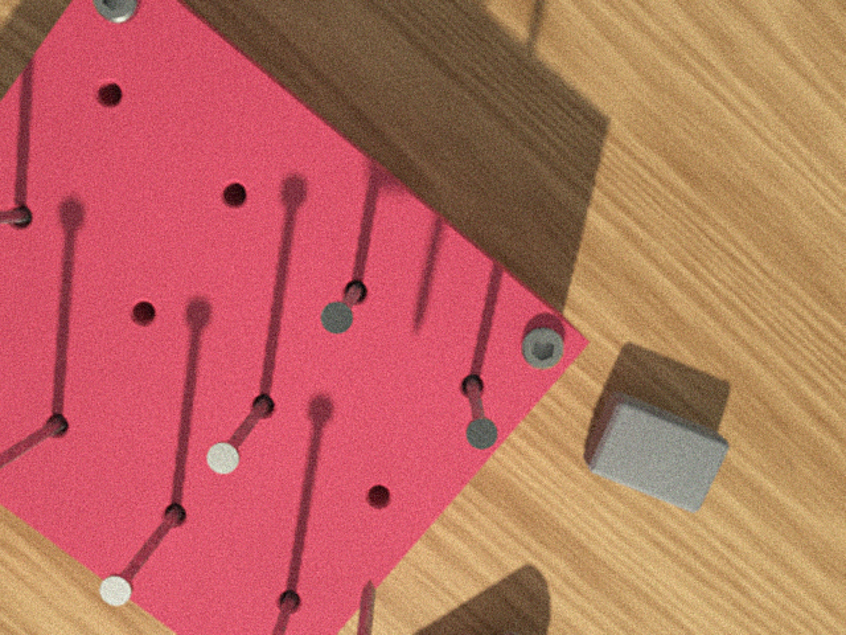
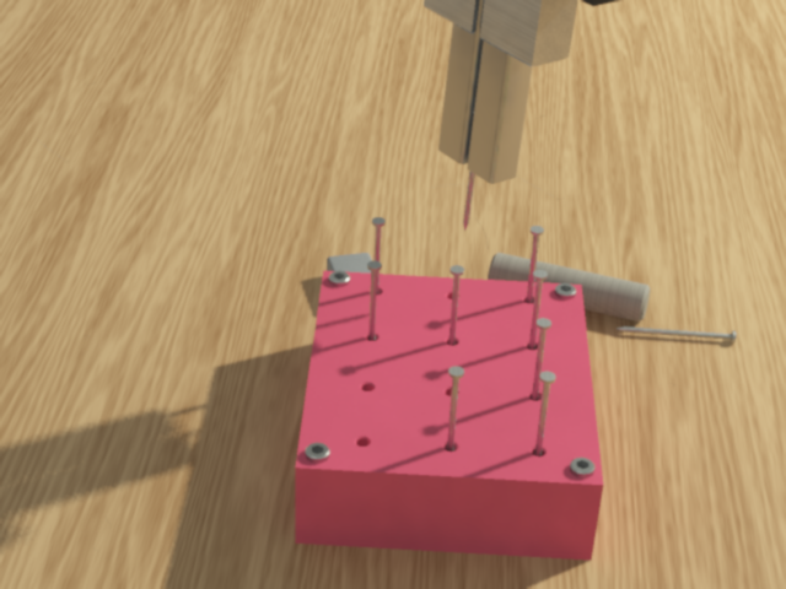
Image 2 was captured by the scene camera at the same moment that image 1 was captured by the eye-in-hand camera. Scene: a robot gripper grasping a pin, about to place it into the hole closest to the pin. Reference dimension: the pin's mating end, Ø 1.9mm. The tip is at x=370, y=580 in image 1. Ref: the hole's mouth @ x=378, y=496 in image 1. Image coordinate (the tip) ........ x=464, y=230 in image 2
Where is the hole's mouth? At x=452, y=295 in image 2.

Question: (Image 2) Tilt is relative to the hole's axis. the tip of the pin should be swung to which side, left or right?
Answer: right
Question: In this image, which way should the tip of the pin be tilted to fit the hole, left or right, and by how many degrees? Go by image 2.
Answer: Right, 3 degrees
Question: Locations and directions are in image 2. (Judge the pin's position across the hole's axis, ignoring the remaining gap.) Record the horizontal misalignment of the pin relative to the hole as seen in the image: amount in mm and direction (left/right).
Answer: 2.3 mm right
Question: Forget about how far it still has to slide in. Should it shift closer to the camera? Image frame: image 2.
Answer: Yes
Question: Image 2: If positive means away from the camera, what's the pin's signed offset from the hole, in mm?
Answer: +2.4 mm
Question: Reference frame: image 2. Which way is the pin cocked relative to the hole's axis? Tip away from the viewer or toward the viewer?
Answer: toward
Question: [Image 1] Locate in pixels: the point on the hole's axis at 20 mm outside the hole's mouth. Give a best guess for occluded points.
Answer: x=369, y=548
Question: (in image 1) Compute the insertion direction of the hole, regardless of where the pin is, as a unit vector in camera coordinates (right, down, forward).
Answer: [0.01, -0.16, 0.99]
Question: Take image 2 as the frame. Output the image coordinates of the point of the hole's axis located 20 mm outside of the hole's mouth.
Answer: x=456, y=242
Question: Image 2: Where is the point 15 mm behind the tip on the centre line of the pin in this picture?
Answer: x=470, y=187
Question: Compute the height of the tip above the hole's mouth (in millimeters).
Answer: 23.1
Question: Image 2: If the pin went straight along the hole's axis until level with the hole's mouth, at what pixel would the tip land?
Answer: x=460, y=291
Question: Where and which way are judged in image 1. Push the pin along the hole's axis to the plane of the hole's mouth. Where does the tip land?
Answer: x=380, y=514
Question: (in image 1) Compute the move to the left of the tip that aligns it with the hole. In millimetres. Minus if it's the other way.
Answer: 0.8
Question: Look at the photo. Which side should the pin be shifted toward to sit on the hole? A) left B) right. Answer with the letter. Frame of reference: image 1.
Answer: A
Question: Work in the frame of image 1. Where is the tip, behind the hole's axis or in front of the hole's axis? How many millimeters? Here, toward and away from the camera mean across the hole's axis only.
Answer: 3.2 mm behind
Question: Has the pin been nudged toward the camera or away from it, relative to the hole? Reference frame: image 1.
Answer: Away from it
